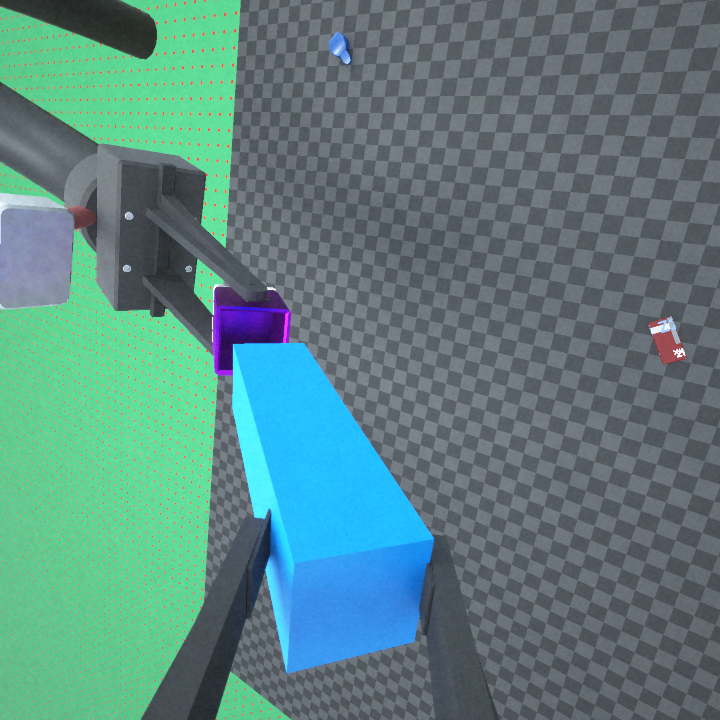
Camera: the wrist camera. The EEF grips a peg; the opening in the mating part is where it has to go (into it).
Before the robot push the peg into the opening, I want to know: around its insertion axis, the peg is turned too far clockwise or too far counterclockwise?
Too far counterclockwise
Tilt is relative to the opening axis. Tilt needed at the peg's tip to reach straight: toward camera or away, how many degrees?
Away, 1.6°
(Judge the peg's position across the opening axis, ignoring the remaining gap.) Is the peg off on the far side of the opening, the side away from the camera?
Yes
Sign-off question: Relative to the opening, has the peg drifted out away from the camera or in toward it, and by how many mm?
Out away from the camera, 5.4 mm
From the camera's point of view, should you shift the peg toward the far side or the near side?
The near side
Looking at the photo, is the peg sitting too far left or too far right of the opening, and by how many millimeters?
Too far right, 1.7 mm
